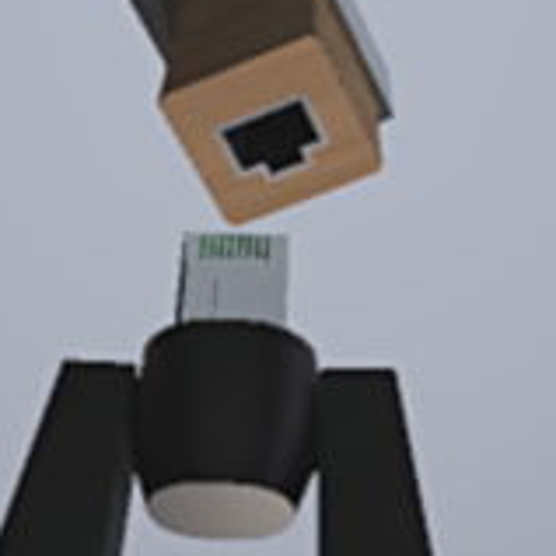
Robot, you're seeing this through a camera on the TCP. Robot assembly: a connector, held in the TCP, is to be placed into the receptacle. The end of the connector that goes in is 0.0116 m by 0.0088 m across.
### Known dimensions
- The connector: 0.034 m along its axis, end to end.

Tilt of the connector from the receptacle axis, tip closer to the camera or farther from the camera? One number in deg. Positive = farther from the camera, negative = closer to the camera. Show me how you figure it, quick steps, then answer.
Tip at (236, 251)
30 mm back along its center line: (222, 481)
If it were straight, that would be at (220, 435)
The difference has a component of 52.2 px farther from the camera
At about 7.38 px/mm, that's 52.2 / 7.38 = 7.1 mm
Its rear end leans asin(7.1 / 30) = 14° that way, so its tip points closer to the camera
Final answer: -14
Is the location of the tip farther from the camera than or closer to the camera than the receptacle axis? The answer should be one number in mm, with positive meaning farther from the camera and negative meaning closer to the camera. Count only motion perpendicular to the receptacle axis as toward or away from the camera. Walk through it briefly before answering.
Tip at (236, 251), receptacle at (271, 135)
Gap along the axis ≈ 32.1 mm
Pushed straight in, it lands at (249, 115)
Its miss has a component of 18.5 px closer to the camera
Scale that way ≈ 6.42 px/mm
Offset = 18.5 / 6.42 = 2.9 mm
Final answer: -2.9
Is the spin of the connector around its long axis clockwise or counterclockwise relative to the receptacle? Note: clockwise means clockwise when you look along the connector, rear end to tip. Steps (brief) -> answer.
Across its tip, its midline runs from (185, 249) to (288, 252)
Matched to the receptacle, that would run from (191, 264) to (283, 237)
So it's rolled about 26° clockwise
Final answer: clockwise
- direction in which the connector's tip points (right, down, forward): [0.02, -0.60, 0.80]
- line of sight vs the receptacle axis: 29°
